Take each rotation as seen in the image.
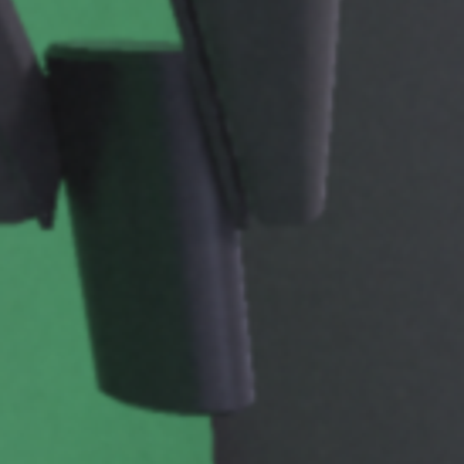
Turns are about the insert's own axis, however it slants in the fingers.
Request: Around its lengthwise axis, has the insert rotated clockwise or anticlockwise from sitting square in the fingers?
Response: Clockwise
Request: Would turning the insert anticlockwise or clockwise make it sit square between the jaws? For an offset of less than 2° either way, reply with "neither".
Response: Anticlockwise
